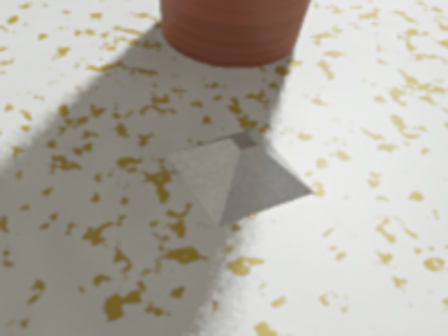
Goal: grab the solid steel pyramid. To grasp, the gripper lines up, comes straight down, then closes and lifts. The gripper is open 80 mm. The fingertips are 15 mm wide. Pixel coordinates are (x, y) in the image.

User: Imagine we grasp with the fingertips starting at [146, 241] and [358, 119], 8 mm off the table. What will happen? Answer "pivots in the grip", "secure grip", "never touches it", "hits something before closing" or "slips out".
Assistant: slips out
